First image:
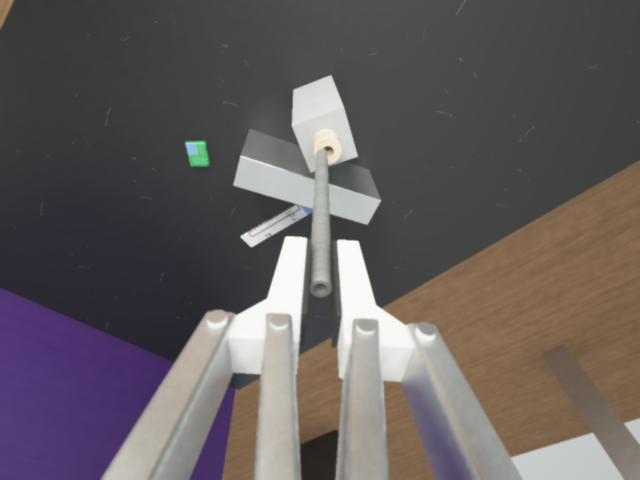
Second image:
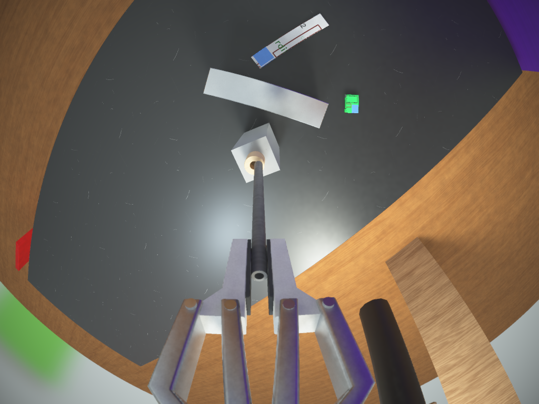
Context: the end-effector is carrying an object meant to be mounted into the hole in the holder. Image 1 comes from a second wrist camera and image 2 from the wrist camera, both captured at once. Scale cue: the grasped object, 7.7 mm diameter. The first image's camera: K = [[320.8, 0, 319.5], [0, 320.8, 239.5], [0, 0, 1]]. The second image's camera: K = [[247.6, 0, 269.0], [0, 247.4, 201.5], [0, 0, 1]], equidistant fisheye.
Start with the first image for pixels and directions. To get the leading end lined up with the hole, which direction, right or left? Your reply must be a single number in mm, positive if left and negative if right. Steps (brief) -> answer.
Leading end at [321, 154], hole at [327, 151]
Gap along the axis ≈ 1.7 mm
Pushed straight in, it lands at [321, 153]
Its miss has a component of 6.4 px left
Scale that way ≈ 1.47 px/mm
Offset = 6.4 / 1.47 = 4.4 mm
Answer: -4.4
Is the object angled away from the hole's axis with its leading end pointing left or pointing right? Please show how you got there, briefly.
Leading end at [321, 154]
50 mm back along its center line: [321, 183]
If it were straight, that would be at [327, 190]
The difference has a component of 4.4 px left
At about 1.82 px/mm, that's 4.4 / 1.82 = 2.4 mm
Its tail end leans asin(2.4 / 50) = 3° that way, so its leading end points right
Answer: right
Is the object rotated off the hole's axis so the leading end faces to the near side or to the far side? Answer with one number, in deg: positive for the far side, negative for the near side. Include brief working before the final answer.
Leading end at [321, 154]
50 mm back along its center line: [321, 183]
If it were straight, that would be at [327, 190]
The difference has a component of 7.6 px to the near side
At about 1.61 px/mm, that's 7.6 / 1.61 = 4.7 mm
Its tail end leans asin(4.7 / 50) = 5° that way, so its leading end points to the far side
Answer: 5
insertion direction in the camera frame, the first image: [-0.06, -0.61, 0.79]
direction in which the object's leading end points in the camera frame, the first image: [0.01, -0.55, 0.84]
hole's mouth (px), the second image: [254, 165]
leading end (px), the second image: [258, 164]
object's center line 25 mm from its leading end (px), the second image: [258, 175]
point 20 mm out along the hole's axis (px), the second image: [252, 172]
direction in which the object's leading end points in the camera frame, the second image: [-0.04, -0.50, 0.86]
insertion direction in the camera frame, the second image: [0.03, -0.43, 0.90]
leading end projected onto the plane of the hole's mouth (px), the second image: [258, 164]
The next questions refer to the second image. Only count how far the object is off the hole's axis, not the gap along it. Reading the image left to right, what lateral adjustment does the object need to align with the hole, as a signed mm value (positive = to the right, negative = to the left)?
-3.7 mm
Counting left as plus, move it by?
3.7 mm
